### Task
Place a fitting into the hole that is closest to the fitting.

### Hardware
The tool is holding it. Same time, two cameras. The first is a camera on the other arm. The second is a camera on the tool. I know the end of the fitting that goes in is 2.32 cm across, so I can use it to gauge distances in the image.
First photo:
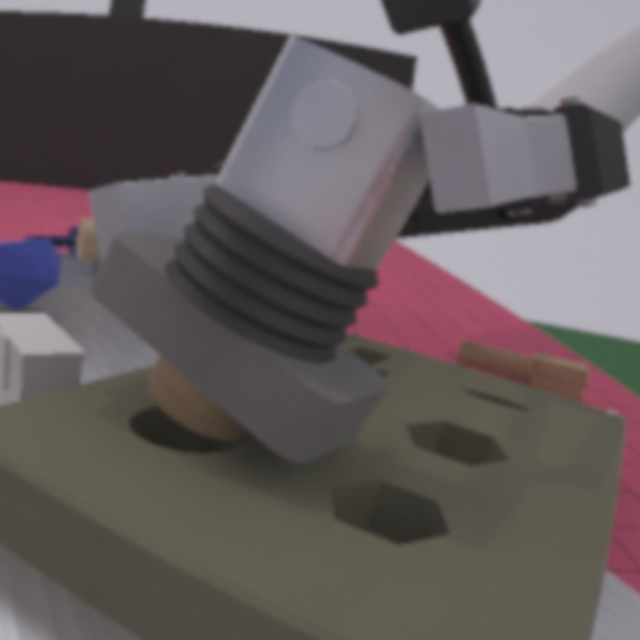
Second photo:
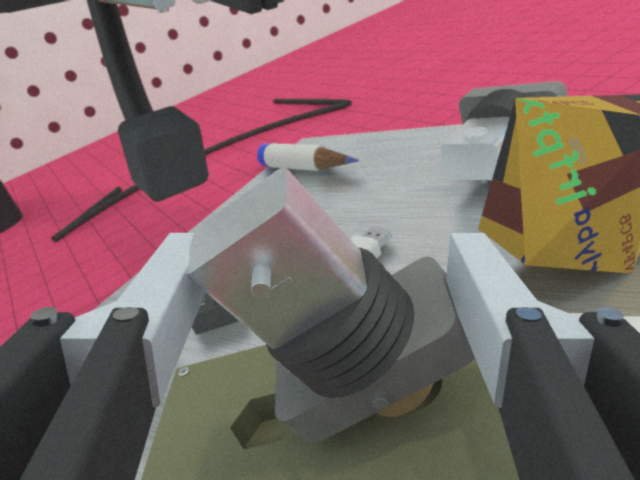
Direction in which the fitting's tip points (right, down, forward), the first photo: [-0.43, 0.82, 0.37]
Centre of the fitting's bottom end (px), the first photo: (198, 404)
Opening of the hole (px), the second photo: (403, 384)
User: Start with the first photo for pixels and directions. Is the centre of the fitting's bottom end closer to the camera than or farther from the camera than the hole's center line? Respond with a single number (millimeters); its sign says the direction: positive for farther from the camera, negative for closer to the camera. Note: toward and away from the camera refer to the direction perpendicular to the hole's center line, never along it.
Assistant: 2.7
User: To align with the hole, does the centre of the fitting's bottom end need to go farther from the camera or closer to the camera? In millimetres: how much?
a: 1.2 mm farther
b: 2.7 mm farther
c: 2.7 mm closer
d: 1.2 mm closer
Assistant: c
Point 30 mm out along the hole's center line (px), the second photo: (377, 307)
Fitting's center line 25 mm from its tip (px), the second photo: (352, 333)
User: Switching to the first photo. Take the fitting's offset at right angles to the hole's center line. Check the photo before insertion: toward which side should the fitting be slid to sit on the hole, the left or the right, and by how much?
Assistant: The left, 1.7 mm
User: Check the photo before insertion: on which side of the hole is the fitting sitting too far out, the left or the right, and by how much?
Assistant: The right, 1.7 mm
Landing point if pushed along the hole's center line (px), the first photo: (195, 424)
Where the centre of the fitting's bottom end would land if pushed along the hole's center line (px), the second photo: (405, 392)
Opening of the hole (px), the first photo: (186, 428)
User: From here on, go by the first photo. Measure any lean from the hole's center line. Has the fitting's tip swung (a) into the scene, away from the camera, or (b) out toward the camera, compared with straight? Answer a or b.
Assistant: a
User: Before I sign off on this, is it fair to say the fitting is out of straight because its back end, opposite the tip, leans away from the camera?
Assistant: No
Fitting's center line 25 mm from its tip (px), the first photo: (256, 300)
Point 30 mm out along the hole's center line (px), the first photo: (206, 282)
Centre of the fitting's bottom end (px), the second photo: (401, 381)
